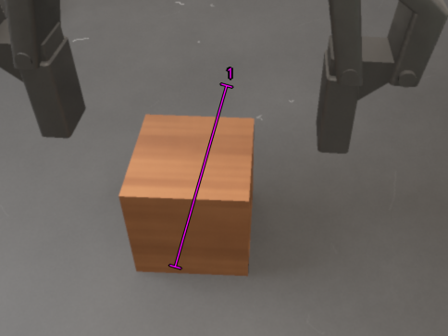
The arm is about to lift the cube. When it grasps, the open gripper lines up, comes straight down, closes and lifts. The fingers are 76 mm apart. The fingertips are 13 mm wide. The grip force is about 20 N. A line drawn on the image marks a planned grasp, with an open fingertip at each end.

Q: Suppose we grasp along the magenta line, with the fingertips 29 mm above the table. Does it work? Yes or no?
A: Yes
